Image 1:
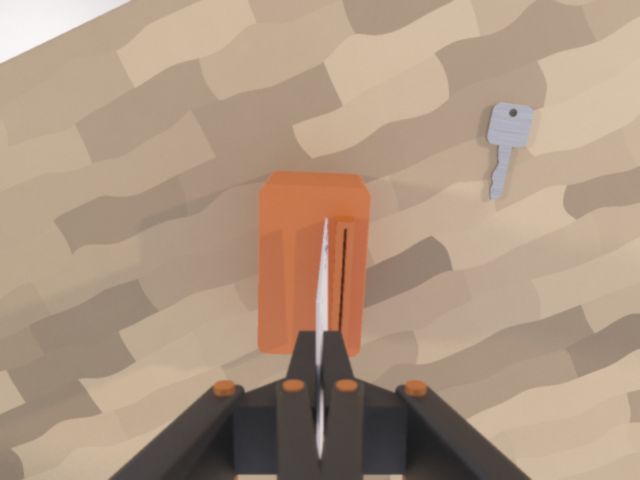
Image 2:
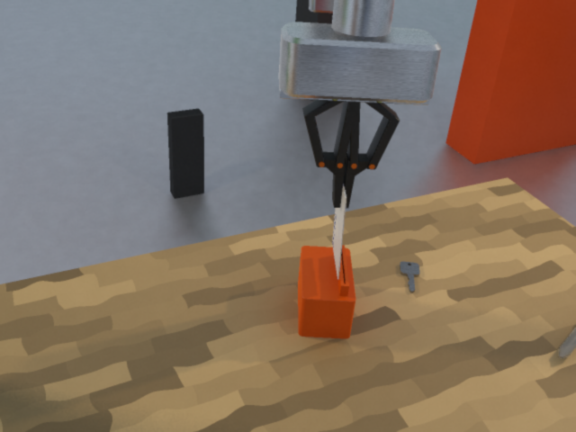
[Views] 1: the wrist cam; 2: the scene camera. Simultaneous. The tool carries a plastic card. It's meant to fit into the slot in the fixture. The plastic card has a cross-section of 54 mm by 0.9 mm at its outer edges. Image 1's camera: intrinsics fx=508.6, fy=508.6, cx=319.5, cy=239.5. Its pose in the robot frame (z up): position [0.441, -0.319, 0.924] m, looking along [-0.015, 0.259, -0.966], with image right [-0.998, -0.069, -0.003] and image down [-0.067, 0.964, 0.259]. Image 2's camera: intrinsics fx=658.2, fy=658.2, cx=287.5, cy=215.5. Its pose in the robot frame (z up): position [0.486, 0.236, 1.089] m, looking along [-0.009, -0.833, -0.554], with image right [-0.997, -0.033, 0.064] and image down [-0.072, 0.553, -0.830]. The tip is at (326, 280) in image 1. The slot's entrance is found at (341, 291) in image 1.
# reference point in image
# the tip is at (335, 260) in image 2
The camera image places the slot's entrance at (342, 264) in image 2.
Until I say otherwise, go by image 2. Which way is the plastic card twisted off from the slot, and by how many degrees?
Counterclockwise, 2°
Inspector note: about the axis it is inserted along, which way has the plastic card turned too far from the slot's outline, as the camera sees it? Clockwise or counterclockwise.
counterclockwise
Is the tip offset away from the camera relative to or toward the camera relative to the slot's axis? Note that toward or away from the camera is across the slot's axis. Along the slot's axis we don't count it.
Away
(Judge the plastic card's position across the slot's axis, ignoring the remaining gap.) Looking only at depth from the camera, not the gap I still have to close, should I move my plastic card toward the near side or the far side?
Toward the near side.
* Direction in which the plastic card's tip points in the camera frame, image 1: [0.04, -0.28, 0.96]
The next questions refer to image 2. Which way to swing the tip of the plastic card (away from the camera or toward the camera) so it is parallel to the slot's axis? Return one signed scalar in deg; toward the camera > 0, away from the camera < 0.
1
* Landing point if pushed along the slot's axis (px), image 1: (326, 280)
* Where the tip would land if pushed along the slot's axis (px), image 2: (335, 261)
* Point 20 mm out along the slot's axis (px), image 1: (343, 309)
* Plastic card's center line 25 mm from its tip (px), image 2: (337, 238)
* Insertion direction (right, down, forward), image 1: [0.00, -0.26, 0.97]
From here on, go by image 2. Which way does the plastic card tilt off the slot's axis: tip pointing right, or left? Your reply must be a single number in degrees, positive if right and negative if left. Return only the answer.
2
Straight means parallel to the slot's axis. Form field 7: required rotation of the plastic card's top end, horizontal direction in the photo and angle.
Right, 2°
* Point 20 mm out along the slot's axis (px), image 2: (345, 247)
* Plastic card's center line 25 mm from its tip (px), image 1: (324, 304)
